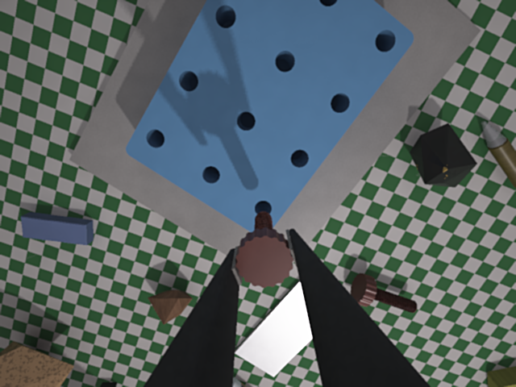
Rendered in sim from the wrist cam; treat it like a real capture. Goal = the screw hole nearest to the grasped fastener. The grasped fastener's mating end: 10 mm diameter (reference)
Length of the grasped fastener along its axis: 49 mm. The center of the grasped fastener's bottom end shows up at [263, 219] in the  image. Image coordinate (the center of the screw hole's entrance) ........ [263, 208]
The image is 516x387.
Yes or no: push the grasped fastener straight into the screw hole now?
Yes. It's lined up and straight, so slide it straight in.
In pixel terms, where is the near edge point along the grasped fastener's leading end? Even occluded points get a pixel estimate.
[263, 211]
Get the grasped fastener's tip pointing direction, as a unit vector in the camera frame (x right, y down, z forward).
[0.01, -0.28, 0.96]
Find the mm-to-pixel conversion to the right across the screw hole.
1.6
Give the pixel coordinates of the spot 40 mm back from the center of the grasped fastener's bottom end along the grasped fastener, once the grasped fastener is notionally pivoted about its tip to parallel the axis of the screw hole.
[264, 252]
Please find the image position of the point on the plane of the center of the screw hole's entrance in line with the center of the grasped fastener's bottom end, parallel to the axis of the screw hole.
[263, 208]
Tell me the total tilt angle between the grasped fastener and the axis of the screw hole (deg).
0.0 degrees
